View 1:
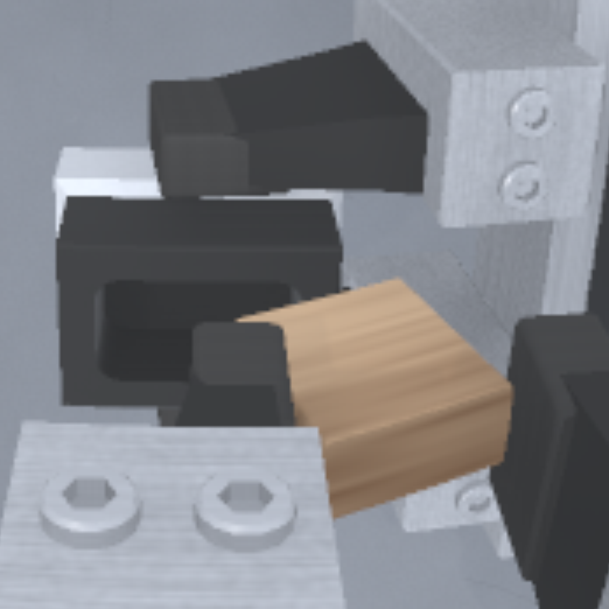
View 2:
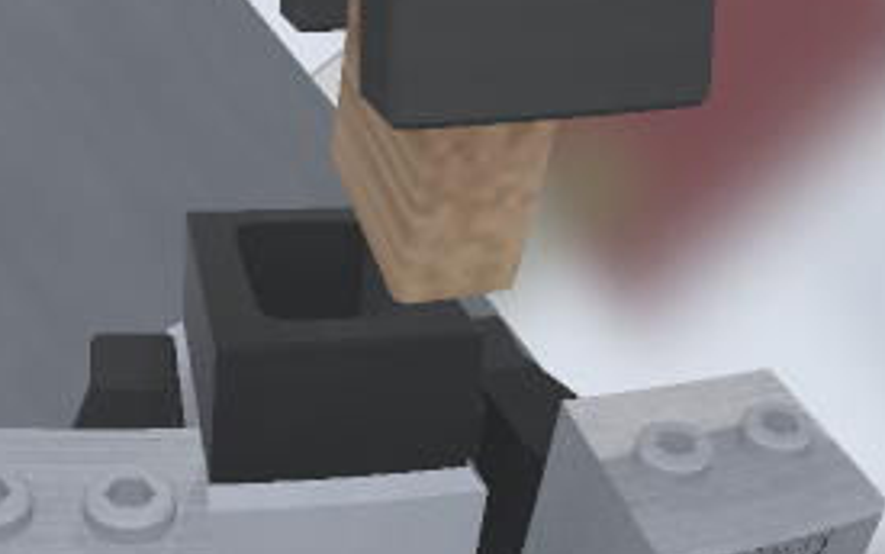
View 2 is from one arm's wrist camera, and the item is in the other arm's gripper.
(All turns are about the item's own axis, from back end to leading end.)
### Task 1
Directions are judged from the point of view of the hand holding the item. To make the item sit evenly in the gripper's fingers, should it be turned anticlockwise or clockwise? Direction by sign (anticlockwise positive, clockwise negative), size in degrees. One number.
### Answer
-5
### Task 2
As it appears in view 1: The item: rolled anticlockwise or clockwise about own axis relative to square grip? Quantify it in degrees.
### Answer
5° anticlockwise
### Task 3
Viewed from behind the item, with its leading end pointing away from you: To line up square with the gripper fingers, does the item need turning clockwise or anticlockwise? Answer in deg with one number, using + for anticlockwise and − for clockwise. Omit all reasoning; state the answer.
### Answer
-5
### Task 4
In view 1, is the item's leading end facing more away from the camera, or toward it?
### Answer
away
